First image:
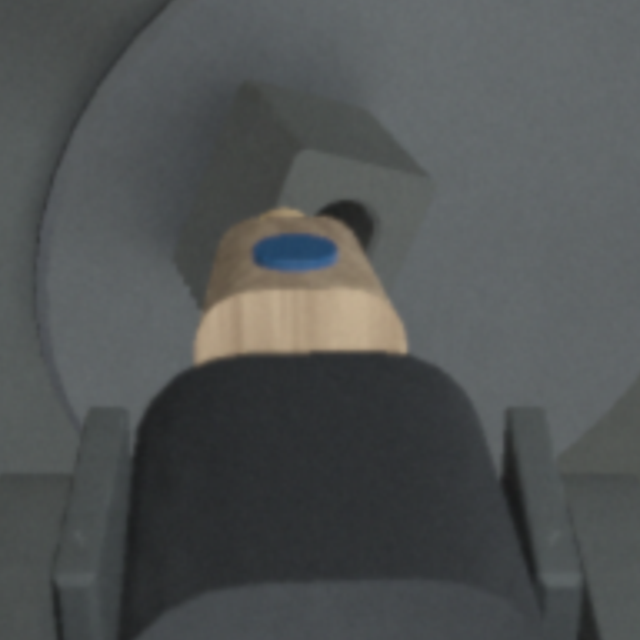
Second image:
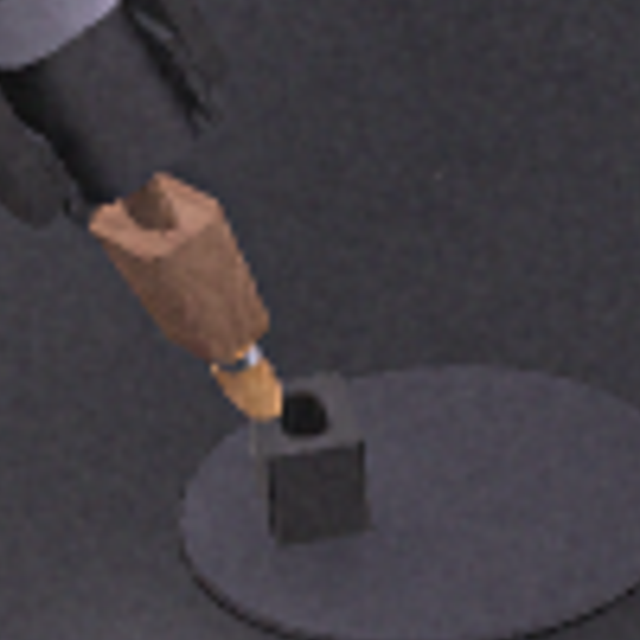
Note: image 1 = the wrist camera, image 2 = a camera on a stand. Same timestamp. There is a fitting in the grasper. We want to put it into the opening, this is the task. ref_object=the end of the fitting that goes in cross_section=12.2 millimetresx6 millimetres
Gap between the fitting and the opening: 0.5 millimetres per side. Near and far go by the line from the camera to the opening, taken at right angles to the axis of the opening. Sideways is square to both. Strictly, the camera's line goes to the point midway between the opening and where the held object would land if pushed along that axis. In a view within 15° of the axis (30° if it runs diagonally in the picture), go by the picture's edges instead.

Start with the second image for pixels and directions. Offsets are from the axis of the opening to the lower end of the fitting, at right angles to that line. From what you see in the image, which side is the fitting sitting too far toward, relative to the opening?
The left
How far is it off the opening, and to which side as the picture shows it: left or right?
6 mm to the left
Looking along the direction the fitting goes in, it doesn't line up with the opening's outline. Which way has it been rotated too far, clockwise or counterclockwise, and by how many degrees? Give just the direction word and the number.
counterclockwise 21
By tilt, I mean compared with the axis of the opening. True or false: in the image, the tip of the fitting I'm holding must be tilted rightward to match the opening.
False
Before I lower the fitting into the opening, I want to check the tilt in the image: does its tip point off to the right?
Yes
